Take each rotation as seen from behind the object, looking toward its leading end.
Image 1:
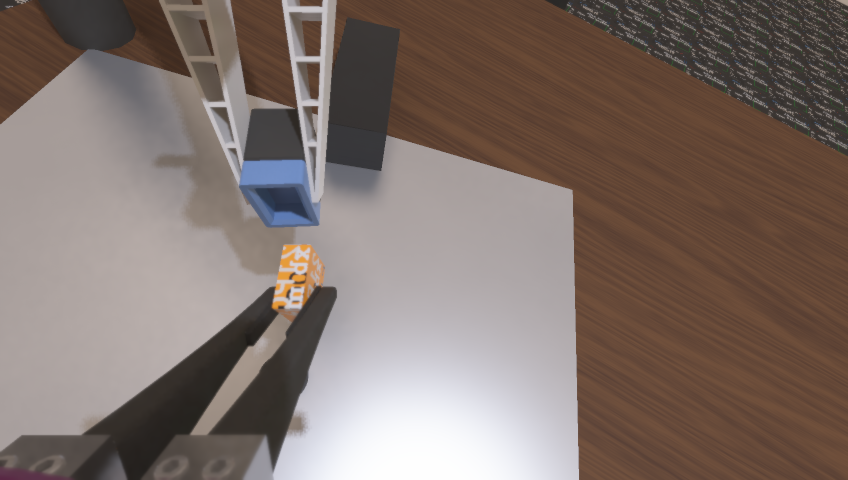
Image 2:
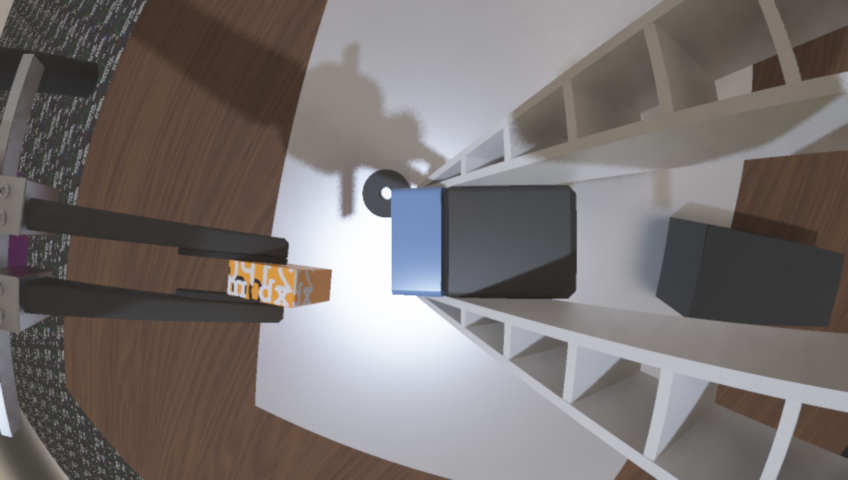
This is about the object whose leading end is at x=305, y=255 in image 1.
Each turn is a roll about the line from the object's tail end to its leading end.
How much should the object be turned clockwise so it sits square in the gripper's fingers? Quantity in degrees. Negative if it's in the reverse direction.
0
